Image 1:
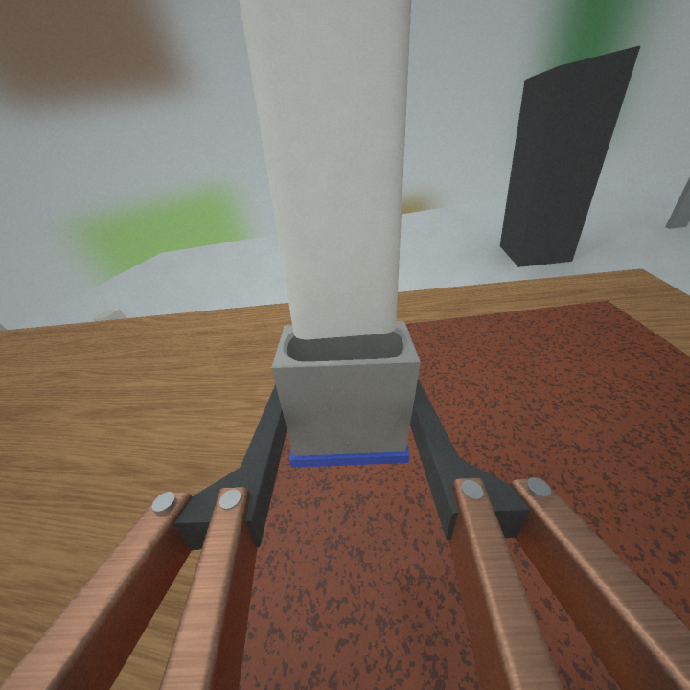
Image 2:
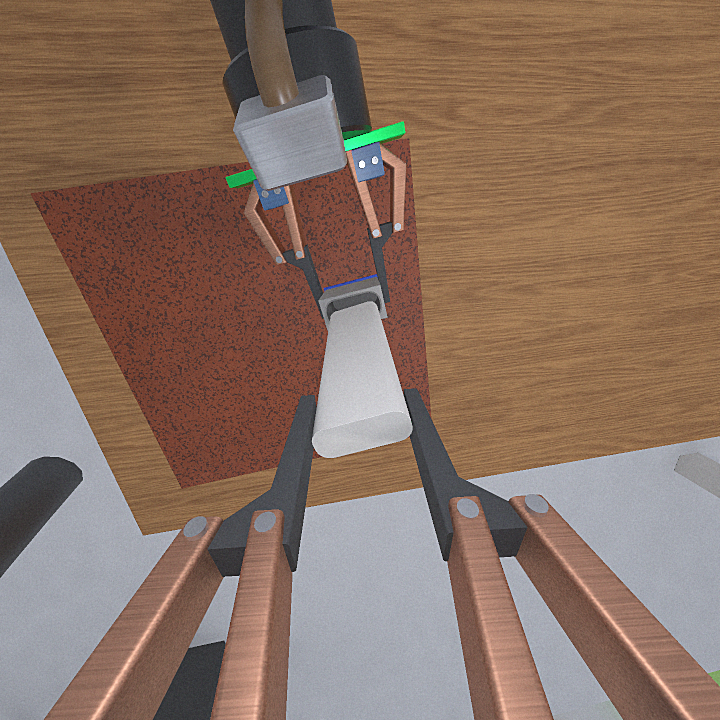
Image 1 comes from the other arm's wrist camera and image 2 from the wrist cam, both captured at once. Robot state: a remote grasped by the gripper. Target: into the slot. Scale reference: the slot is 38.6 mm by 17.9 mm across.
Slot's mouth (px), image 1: (345, 341)
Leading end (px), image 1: (344, 327)
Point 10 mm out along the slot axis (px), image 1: (344, 314)
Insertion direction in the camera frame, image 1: [0.03, 0.81, 0.59]
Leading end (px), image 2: (354, 315)
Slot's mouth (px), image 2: (353, 309)
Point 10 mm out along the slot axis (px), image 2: (352, 312)
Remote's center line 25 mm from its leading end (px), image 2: (355, 328)
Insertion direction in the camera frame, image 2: [0.00, -0.39, 0.92]
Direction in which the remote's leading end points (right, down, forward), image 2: [-0.04, -0.48, 0.88]
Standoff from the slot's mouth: 3.1 mm
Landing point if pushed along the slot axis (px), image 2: (354, 314)
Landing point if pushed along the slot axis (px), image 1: (345, 335)

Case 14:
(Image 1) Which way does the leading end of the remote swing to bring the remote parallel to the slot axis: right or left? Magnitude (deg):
1° left

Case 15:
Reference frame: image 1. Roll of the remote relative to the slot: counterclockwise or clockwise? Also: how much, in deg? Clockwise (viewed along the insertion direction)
3° counterclockwise

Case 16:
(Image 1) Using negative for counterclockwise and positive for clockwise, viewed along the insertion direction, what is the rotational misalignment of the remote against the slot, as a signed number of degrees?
-3°

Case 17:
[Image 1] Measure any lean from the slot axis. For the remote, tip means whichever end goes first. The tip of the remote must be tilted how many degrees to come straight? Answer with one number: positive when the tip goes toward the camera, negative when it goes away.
-6°

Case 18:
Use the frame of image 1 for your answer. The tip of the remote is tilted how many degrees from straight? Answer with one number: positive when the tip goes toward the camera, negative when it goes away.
+6°

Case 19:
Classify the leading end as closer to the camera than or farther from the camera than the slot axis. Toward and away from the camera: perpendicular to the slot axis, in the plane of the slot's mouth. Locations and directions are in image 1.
Farther

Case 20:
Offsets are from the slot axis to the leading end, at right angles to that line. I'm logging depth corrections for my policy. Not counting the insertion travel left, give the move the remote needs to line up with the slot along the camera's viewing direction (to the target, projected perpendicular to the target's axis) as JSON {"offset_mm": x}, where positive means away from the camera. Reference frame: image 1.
{"offset_mm": -3.6}

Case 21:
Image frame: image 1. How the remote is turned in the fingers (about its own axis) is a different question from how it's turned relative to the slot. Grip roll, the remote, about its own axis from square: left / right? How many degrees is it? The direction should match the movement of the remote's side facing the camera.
14° right
